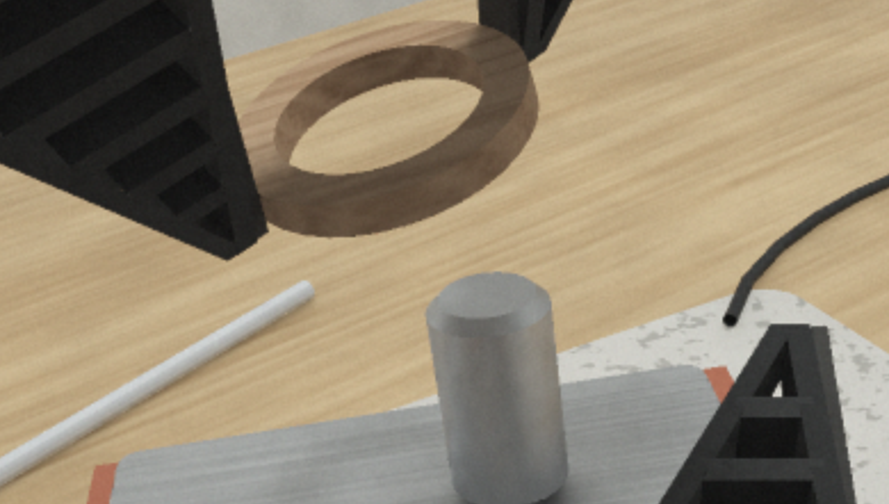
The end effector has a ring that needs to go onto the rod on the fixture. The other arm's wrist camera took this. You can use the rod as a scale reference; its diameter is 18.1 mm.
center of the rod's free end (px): [486, 294]
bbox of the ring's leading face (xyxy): [246, 53, 539, 238]
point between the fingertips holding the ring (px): [379, 137]
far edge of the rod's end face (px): [482, 272]
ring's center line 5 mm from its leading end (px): [378, 107]
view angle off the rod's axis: 63°
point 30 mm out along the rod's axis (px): [460, 92]
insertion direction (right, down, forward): [0.09, 0.84, 0.53]
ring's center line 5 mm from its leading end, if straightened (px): [384, 102]
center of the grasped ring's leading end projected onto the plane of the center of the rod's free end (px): [422, 333]

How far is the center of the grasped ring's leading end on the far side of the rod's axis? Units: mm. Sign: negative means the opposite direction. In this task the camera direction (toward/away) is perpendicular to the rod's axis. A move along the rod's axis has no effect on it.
-9.0

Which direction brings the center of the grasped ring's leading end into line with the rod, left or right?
right

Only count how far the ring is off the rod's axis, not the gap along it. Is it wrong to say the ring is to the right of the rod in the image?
Yes

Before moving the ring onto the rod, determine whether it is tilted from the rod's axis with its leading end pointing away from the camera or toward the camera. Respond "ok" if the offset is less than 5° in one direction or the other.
away

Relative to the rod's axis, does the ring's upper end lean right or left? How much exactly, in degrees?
left, 10°

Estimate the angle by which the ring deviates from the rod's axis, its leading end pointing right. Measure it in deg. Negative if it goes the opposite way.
10
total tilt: 15°
